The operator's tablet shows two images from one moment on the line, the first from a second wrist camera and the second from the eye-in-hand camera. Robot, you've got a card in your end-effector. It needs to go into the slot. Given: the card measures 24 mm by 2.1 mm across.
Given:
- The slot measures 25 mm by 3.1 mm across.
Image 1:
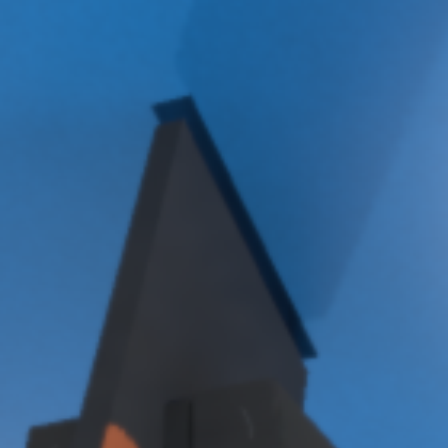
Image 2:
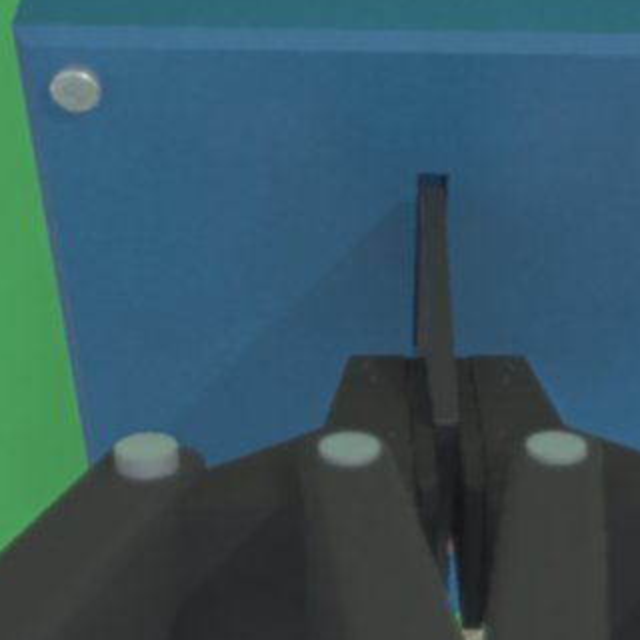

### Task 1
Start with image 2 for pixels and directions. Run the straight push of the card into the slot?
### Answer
Yes. It's lined up and straight, so push it straight in.
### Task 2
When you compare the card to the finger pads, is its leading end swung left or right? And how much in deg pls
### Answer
0 degrees
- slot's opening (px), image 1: (237, 235)
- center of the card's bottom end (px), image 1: (234, 251)
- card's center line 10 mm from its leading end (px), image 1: (216, 350)
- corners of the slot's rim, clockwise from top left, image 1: (150, 105), (191, 94), (319, 356), (280, 364)
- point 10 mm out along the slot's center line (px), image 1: (219, 331)
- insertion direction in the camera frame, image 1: [0.14, -0.48, 0.87]
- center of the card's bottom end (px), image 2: (429, 281)
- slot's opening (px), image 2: (429, 270)
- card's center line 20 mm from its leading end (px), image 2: (436, 420)
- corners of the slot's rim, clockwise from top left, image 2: (417, 173), (448, 173), (439, 358), (411, 358)
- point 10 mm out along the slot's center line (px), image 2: (432, 335)
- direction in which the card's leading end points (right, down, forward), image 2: [-0.05, -0.65, 0.76]
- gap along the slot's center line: 2 mm
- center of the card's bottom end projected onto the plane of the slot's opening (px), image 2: (429, 270)
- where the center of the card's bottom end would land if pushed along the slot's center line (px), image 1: (237, 235)
